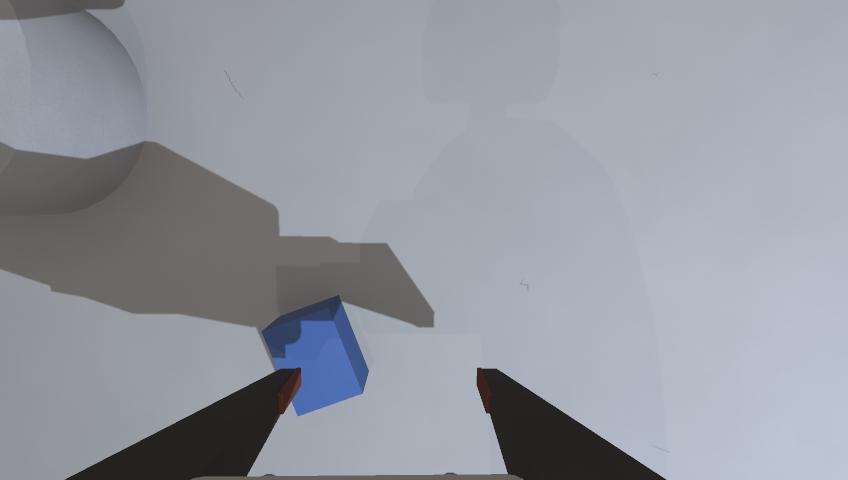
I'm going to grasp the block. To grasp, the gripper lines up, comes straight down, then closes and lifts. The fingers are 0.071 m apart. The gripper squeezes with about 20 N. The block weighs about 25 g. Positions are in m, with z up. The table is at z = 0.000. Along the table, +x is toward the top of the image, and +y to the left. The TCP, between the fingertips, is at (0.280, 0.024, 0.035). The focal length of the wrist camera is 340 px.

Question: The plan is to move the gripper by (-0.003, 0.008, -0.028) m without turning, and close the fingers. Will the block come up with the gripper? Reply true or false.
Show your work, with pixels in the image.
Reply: Open fingertips: (303, 352) and (449, 352)
Their height above the table: 0.006 m
Way in: a finger hits the block at (292, 358).
Answer: false

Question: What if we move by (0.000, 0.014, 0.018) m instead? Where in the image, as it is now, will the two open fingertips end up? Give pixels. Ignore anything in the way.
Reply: (244, 402) and (446, 401)
